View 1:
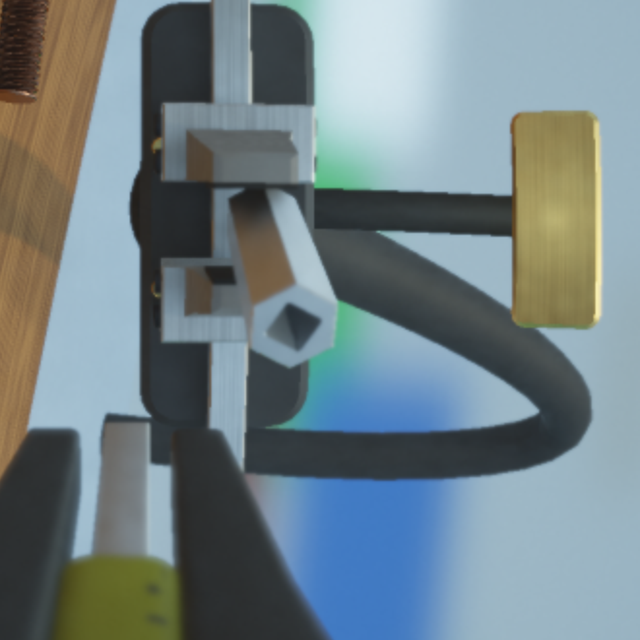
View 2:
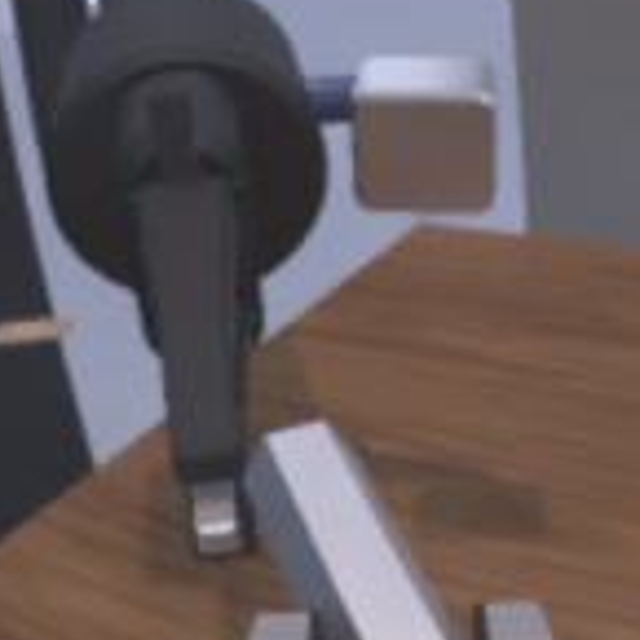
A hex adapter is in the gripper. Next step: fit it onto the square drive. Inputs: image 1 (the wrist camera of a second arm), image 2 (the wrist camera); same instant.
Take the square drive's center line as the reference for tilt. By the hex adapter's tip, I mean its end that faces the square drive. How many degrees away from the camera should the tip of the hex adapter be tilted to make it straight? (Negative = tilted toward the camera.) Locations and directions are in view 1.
-10°
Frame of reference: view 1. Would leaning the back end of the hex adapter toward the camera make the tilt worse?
Yes
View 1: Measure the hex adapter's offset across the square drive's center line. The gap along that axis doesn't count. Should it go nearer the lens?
No
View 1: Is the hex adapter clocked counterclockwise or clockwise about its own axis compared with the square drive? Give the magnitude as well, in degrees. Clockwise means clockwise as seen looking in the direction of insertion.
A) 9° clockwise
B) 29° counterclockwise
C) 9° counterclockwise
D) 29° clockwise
B
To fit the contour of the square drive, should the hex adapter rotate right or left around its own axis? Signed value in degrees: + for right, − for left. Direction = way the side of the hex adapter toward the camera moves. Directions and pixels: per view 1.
-29
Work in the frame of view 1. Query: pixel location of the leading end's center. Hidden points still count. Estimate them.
(293, 327)
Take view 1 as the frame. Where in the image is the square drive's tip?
(127, 439)
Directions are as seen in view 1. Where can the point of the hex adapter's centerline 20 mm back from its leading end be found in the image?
(276, 268)
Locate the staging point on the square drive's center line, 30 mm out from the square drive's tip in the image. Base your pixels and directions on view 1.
(131, 360)
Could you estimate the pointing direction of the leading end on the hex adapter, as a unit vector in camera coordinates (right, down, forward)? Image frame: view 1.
[-0.03, 0.45, -0.89]
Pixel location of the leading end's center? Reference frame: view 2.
(297, 464)
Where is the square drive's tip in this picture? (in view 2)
(218, 542)
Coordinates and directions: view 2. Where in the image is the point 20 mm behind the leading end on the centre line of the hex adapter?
(350, 572)
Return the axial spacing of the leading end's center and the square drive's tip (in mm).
12
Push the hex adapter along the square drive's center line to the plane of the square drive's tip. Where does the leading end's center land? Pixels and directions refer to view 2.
(286, 408)
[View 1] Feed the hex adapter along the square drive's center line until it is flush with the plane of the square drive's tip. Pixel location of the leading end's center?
(306, 356)
